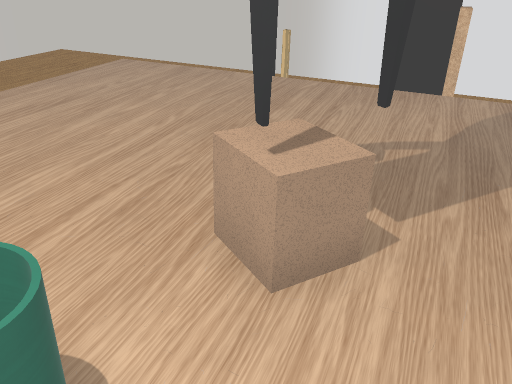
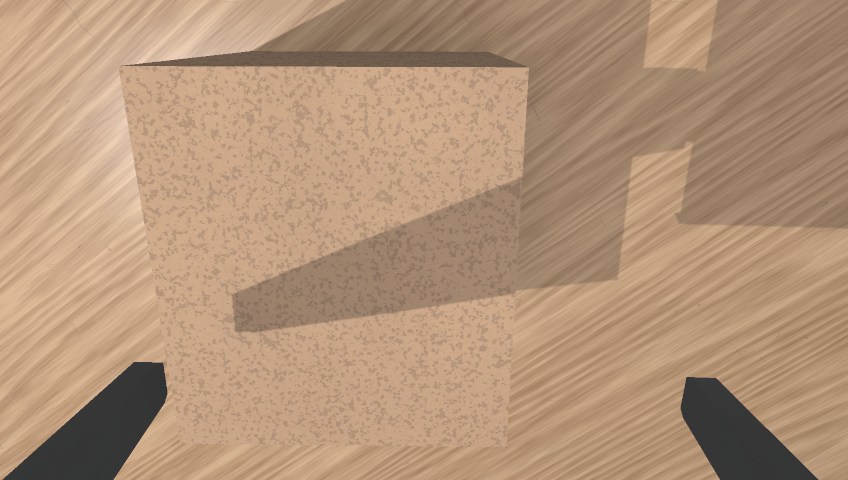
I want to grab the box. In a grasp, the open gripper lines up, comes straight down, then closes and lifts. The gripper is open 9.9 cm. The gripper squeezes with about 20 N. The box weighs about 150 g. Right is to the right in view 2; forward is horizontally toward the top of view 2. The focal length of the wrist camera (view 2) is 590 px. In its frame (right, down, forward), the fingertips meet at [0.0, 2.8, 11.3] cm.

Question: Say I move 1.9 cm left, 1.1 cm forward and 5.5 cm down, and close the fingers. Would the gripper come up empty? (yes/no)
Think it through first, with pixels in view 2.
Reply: Open fingertips: [176, 231] and [539, 240]
Their height above the table: 5.4 cm
Way in: clear.
The fingers overlap it by 3.3 cm from their tips.
Width at the pads: 7.9 cm
Once gripped, the pads press on it head-on.
Weight: about 150 g
Center of mass: [358, 217], 0.4 cm horizontally from the middle of where it's gripped
The pads can hold that.
Answer: no
